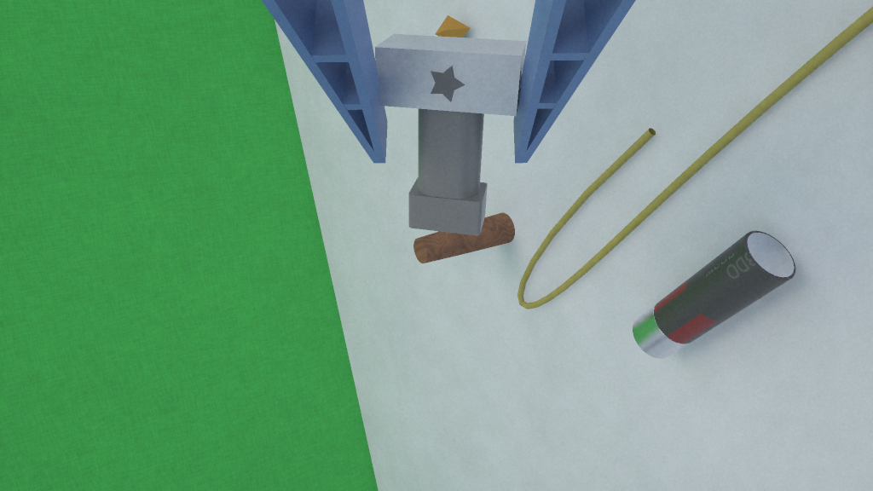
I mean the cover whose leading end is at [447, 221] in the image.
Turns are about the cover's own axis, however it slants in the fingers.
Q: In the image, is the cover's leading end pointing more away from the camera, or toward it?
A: Away
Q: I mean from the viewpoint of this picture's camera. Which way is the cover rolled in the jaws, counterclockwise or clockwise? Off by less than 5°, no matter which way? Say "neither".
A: Clockwise
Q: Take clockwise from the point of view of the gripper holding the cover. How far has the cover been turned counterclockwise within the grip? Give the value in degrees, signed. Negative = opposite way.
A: -10
